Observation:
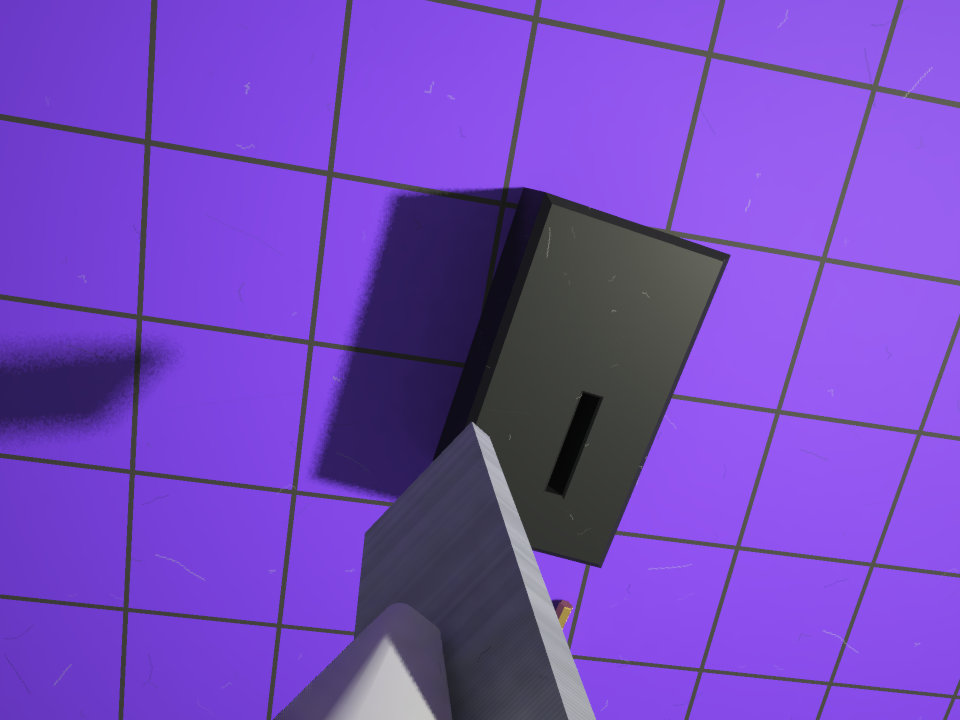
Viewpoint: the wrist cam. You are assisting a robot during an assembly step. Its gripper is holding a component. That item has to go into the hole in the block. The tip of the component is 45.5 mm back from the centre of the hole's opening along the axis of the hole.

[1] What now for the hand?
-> Swing the component's back end 3.7 degrees left, pivoting on its leading end. Roll it 25.8 degrees counterclockwise, as seen from its back end. Move the component 30 mm right and 21 mm farther from the camera. Then slide it straight in.
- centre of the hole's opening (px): [572, 446]
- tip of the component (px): [426, 484]
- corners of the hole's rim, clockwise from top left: [583, 393], [600, 398], [562, 496], [545, 492]
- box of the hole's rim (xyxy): [545, 393, 600, 496]
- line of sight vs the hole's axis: 25.7 degrees
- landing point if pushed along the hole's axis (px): [429, 396]
